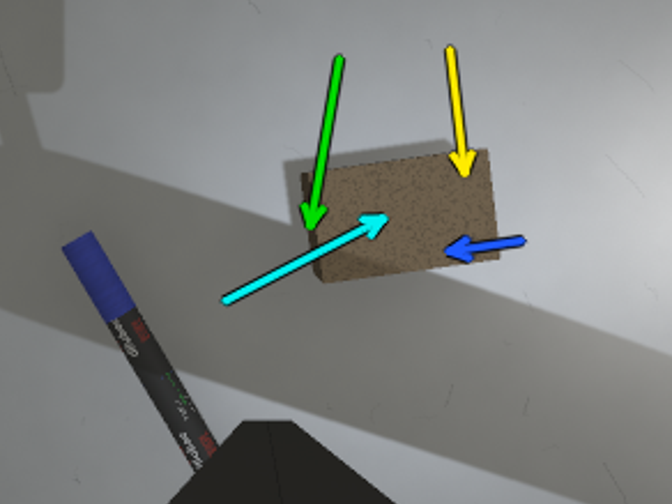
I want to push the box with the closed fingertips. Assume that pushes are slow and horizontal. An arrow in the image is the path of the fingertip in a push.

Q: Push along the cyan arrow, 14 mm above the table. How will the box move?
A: It slides along with almost no turn.
